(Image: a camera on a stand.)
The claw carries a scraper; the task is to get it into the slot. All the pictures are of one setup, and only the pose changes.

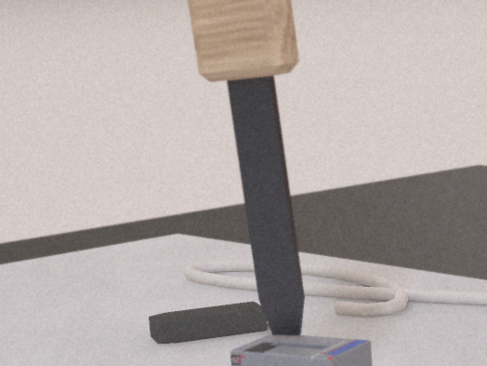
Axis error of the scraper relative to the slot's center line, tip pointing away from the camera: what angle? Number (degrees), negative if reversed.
0.5
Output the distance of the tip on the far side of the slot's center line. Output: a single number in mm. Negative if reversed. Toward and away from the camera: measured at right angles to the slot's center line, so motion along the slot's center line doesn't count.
6
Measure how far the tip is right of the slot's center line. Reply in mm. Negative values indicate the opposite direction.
-3
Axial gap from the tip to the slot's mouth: 1 mm

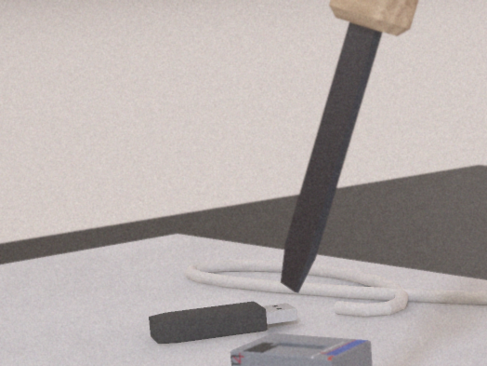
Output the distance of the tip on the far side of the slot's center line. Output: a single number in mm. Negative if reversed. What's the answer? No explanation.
-2
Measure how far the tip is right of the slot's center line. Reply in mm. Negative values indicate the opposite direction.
-1
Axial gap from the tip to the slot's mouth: 13 mm

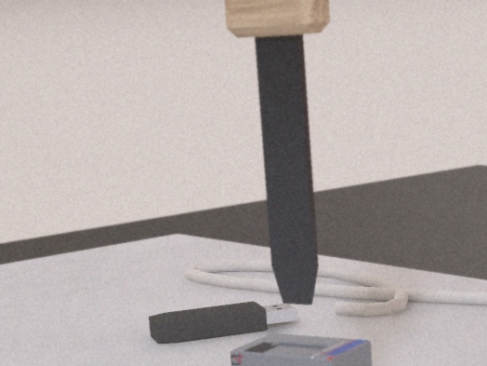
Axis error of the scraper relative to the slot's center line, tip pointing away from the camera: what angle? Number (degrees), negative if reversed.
0.0
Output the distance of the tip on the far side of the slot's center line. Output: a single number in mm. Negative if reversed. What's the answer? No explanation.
0
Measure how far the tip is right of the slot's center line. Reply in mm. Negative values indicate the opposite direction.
0
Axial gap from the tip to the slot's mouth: 9 mm

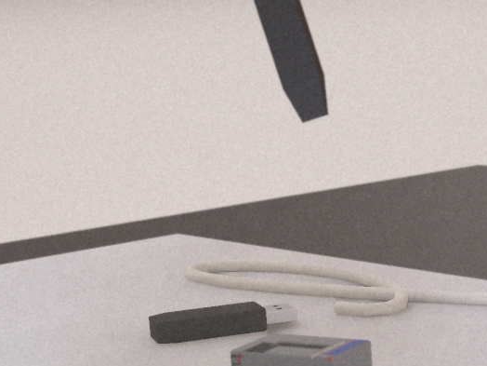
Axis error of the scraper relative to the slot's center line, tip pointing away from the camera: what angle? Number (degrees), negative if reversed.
-3.7
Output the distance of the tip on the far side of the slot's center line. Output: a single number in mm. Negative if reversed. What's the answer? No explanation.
12
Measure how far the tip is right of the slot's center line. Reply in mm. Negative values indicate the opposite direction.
6
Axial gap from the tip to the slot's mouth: 46 mm

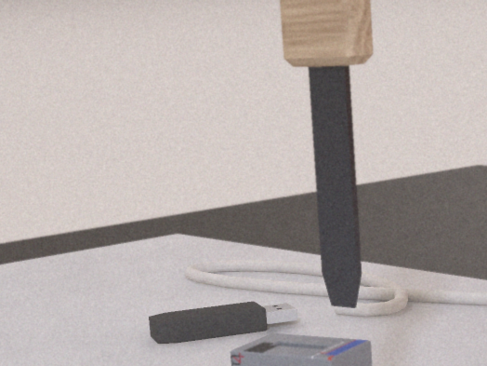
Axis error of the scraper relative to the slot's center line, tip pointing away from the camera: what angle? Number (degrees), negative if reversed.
0.0
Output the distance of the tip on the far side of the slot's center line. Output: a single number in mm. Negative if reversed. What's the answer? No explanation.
30
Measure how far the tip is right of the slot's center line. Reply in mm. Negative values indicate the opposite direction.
10
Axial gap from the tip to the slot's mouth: 1 mm

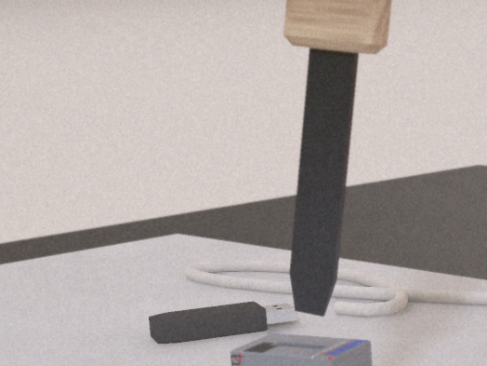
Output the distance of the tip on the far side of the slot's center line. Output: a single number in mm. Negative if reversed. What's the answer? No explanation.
3
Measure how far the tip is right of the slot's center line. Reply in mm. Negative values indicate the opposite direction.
2
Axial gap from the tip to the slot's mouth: 6 mm

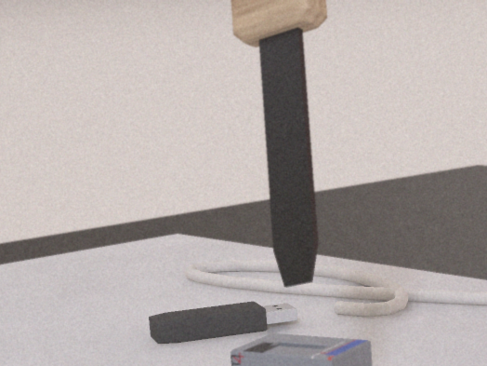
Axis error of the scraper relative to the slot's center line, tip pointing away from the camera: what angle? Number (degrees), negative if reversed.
-21.6
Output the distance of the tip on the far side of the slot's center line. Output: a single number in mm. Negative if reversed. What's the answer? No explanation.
2
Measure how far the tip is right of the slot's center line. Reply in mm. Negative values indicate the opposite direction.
0
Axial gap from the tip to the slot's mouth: 12 mm

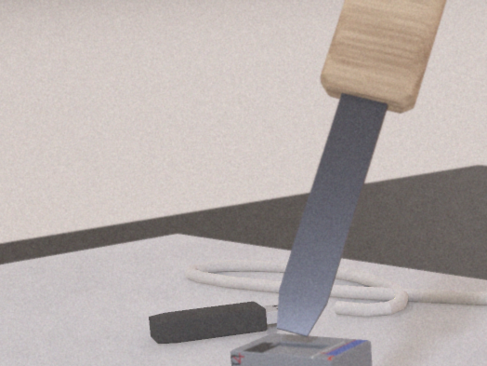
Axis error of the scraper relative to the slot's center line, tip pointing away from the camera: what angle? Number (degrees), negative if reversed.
-28.0
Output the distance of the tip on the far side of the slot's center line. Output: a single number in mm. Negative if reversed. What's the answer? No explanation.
-2
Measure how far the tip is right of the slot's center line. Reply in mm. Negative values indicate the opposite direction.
-2
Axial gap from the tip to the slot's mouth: 3 mm
